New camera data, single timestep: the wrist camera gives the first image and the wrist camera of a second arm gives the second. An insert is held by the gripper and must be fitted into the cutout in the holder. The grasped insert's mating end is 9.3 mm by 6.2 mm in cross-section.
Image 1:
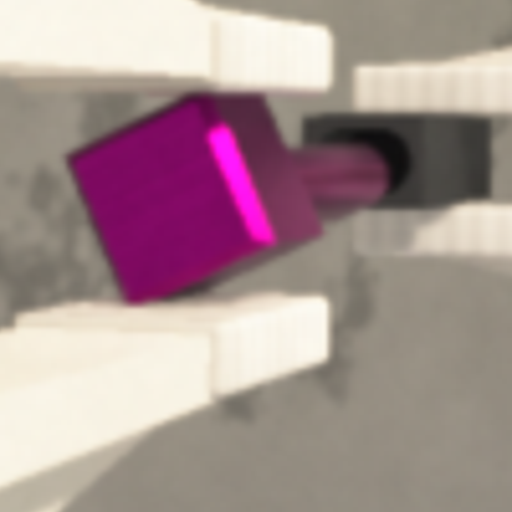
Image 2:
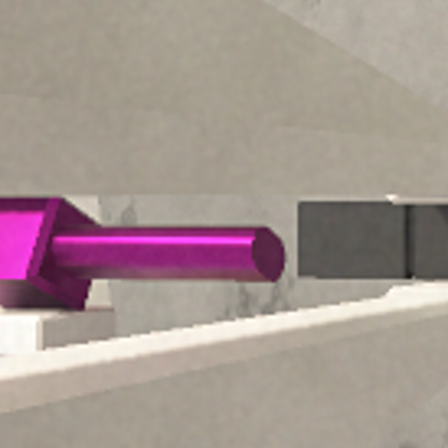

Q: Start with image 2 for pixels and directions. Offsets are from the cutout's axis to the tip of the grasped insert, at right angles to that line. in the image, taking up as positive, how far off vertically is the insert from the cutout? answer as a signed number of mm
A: -2.0 mm
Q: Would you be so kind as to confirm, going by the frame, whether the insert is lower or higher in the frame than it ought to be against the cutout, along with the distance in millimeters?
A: Lower, 2.0 mm
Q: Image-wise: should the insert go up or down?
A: Up
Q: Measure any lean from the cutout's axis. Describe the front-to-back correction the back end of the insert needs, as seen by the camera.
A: Leaning toward the camera
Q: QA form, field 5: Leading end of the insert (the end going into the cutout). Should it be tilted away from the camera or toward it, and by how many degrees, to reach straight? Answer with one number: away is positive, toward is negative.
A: 5°
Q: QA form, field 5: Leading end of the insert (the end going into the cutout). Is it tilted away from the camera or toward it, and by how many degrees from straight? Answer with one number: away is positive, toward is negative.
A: -5°
